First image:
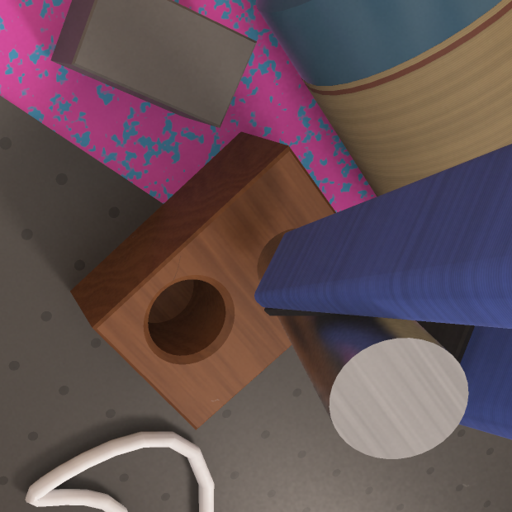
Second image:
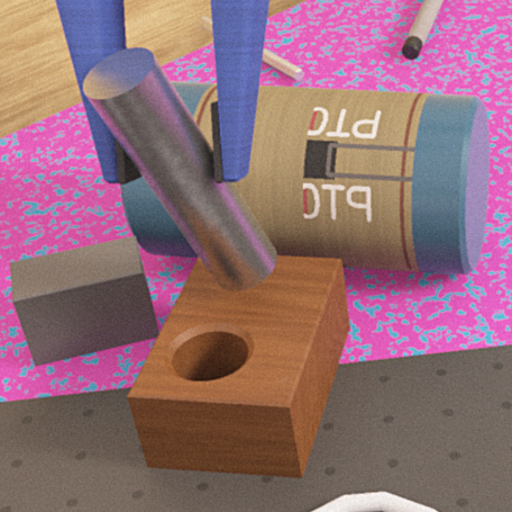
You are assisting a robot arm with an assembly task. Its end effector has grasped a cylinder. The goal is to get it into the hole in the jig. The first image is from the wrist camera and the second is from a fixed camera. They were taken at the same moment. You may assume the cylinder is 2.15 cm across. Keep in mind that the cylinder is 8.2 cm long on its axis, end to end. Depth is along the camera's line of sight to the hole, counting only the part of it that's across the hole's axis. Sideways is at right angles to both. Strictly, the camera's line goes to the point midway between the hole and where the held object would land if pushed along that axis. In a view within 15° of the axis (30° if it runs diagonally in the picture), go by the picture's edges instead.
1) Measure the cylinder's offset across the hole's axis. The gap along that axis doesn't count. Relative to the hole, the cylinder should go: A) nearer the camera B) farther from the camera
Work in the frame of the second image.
A
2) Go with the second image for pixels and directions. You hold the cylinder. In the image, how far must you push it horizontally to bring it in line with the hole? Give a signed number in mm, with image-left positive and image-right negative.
+16.5 mm
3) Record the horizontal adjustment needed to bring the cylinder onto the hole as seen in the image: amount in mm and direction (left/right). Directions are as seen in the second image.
16.5 mm left
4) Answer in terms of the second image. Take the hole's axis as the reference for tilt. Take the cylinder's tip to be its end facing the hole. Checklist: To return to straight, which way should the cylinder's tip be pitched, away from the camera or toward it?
The tip should be pitched 5° toward the camera.
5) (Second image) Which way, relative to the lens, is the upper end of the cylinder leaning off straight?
Toward the lens
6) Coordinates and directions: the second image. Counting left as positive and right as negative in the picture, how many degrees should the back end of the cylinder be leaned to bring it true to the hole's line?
-17°
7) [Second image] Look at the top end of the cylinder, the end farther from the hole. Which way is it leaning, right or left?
Left
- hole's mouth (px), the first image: (189, 320)
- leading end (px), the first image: (297, 266)
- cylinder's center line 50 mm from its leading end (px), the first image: (345, 330)
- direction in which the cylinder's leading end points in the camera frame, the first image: [0.08, -0.33, 0.94]
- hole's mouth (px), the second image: (209, 351)
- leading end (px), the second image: (246, 266)
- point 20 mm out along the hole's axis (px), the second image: (198, 301)
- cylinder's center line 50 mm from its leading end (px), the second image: (173, 156)
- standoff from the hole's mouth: 9.8 mm
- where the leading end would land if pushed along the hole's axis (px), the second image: (250, 289)
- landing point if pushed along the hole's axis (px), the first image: (280, 256)
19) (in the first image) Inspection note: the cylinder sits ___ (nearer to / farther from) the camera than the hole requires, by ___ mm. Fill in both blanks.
Farther from, 9.6 mm
